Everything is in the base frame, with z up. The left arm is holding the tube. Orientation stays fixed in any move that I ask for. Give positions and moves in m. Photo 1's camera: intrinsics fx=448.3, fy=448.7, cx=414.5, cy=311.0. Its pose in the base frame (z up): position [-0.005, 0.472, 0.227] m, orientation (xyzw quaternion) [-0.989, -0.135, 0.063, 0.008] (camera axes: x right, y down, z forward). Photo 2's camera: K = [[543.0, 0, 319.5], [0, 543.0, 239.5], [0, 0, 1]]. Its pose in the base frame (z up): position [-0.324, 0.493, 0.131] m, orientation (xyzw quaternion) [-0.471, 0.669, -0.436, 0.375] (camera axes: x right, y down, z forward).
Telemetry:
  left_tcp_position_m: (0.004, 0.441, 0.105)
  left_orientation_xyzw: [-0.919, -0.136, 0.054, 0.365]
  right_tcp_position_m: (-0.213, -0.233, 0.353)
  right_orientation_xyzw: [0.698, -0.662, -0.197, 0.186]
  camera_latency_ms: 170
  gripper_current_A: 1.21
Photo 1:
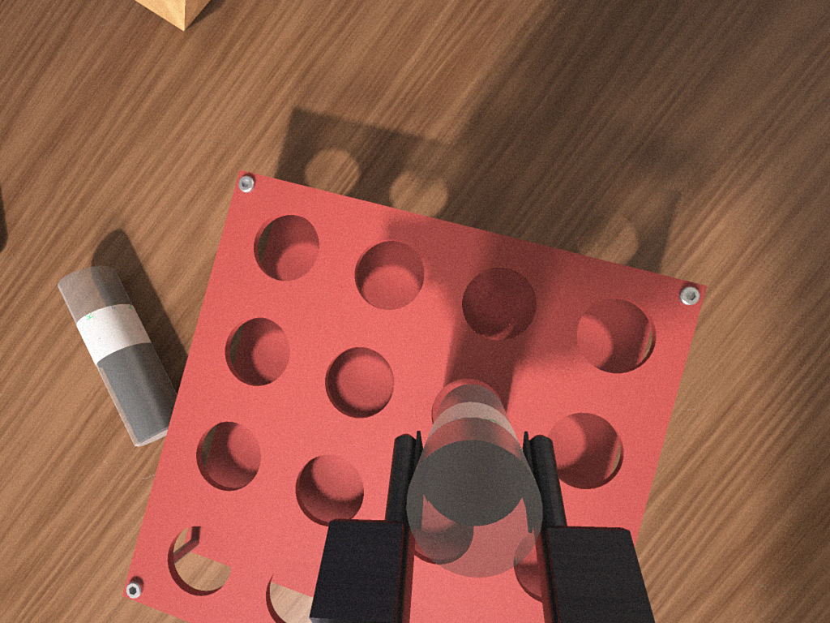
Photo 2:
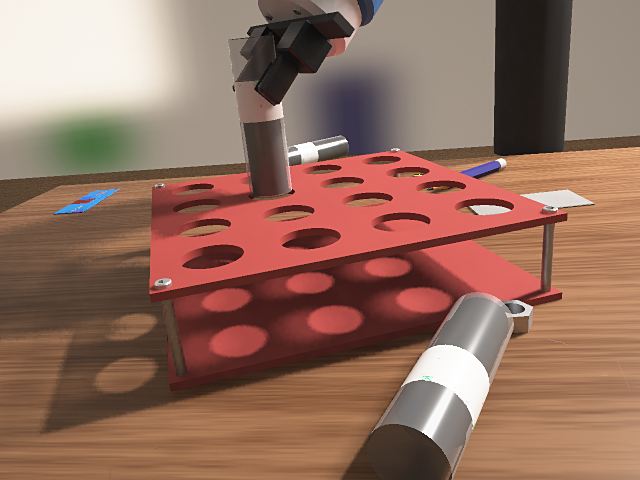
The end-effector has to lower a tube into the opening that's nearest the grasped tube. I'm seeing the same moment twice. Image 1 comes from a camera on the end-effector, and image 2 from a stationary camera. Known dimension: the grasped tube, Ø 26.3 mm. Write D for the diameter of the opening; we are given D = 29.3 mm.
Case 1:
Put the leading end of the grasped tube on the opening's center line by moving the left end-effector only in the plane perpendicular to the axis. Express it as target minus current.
(-0.001, 0.000, 0.000)
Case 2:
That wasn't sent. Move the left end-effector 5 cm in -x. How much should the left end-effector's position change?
(-0.050, 0.000, 0.000)
